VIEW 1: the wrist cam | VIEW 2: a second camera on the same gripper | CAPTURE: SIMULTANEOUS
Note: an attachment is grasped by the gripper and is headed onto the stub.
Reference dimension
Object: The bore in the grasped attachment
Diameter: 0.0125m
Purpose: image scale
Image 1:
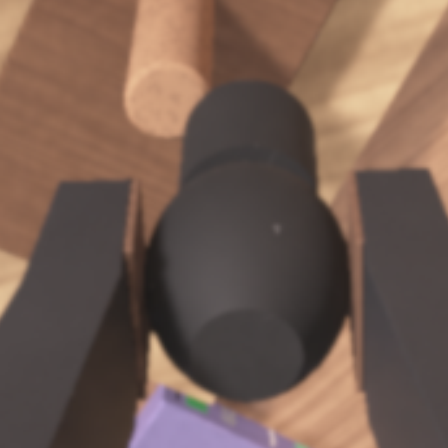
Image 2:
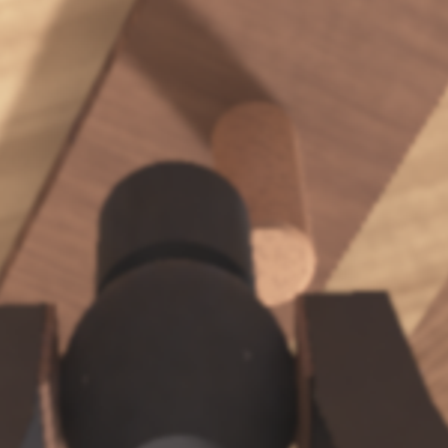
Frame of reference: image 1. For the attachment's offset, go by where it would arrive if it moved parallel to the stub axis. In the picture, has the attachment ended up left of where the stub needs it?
No

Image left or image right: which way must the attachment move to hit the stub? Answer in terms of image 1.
Image left

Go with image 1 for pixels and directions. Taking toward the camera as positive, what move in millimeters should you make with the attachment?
5 mm

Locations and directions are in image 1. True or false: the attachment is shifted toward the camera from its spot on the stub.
False
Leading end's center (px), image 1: (249, 139)
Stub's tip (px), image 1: (167, 103)
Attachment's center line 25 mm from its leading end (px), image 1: (248, 228)
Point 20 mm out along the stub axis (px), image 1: (160, 171)
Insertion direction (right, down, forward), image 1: [0.01, -0.51, 0.86]
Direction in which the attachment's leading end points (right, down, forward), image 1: [0.02, -0.51, 0.86]
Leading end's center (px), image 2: (173, 228)
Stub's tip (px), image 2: (266, 266)
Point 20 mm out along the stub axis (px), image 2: (274, 351)
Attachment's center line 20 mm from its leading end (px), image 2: (176, 312)
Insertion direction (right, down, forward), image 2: [0.01, -0.55, 0.84]
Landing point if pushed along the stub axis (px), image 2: (173, 227)
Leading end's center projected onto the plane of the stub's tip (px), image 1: (249, 138)

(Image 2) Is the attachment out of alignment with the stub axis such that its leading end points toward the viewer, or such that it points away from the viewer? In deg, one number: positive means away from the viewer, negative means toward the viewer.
0
